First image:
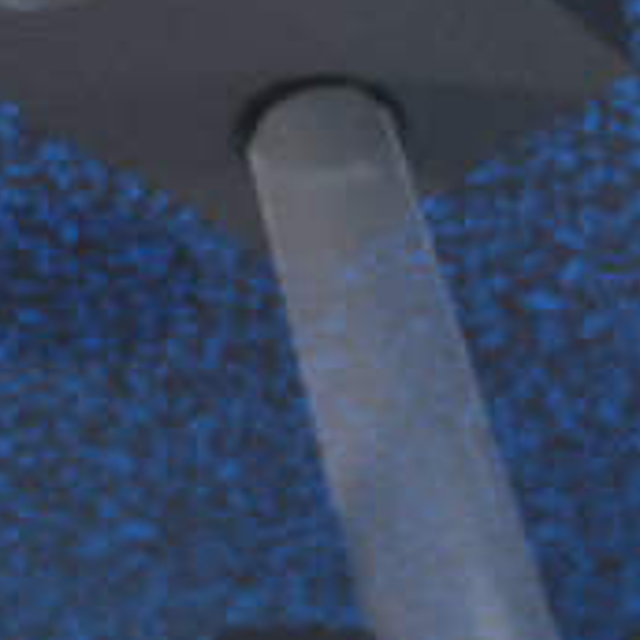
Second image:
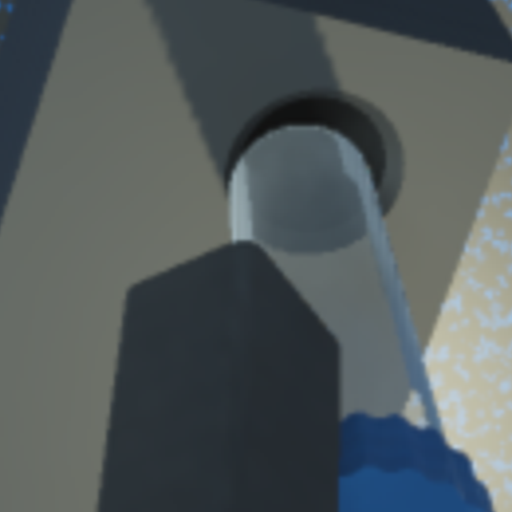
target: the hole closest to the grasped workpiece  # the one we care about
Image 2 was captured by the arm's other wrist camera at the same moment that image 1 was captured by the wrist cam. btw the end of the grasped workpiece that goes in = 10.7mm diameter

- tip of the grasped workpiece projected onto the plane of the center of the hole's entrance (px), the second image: (298,184)
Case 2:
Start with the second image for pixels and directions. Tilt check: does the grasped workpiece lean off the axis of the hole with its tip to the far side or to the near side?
far side
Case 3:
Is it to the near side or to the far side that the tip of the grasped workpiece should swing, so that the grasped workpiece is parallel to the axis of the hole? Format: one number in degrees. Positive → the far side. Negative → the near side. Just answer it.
-9
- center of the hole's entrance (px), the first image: (320,134)
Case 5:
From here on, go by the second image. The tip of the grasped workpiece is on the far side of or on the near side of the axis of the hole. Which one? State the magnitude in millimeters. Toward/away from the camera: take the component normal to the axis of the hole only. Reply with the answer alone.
0.5 mm to the far side
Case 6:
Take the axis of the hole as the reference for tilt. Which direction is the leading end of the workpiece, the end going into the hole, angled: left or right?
right
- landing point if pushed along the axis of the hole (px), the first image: (318,122)
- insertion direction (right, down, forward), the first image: [-0.10, -0.70, 0.71]
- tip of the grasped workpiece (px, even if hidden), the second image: (300,190)
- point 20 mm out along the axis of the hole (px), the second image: (364,322)
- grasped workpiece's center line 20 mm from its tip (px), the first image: (380,350)
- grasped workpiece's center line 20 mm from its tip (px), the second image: (321,305)
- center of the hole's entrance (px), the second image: (315,172)
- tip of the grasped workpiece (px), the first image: (319,131)
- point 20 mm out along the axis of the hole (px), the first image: (333,358)
